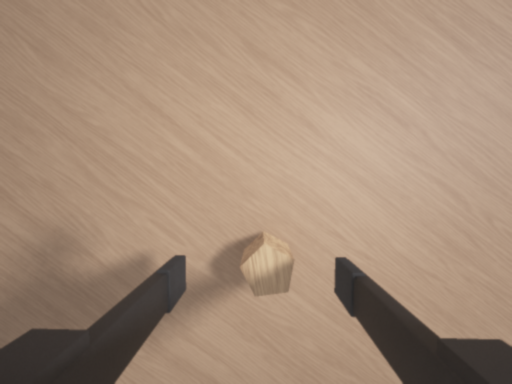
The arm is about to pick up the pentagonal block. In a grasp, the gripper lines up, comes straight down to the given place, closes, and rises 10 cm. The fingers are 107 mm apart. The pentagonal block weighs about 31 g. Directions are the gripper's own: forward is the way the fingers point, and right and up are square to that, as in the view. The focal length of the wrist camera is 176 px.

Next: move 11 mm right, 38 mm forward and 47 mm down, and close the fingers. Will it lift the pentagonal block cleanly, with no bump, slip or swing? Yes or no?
No

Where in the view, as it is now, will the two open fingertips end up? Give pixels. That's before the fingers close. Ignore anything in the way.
(215, 300) and (327, 302)

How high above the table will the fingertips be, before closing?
18 mm

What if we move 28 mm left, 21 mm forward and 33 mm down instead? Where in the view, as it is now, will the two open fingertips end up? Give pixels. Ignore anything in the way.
(165, 296) and (289, 299)

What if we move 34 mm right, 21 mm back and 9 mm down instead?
(227, 305) and (406, 308)

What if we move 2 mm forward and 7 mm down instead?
(187, 280) and (332, 283)
